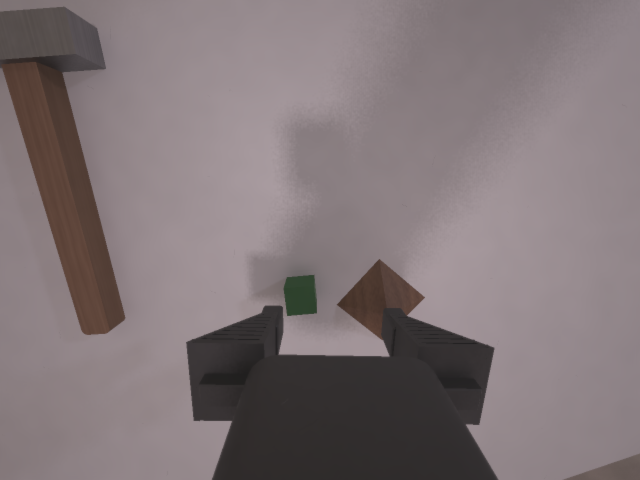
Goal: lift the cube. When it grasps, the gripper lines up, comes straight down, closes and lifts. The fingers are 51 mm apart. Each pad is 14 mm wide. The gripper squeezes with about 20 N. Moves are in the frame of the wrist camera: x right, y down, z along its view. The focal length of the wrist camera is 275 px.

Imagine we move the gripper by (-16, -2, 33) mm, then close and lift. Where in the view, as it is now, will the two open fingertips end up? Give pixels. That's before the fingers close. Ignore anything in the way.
(265, 302) and (345, 304)

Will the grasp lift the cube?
No

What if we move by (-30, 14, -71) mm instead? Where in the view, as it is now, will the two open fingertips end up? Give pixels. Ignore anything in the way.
(128, 456) and (326, 458)

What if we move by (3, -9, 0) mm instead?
(289, 303) and (388, 305)

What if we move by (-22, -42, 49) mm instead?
(260, 238) and (334, 240)

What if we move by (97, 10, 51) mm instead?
(432, 314) and (504, 315)

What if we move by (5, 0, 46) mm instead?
(299, 300) and (373, 302)

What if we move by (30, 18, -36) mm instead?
(348, 392) and (479, 394)
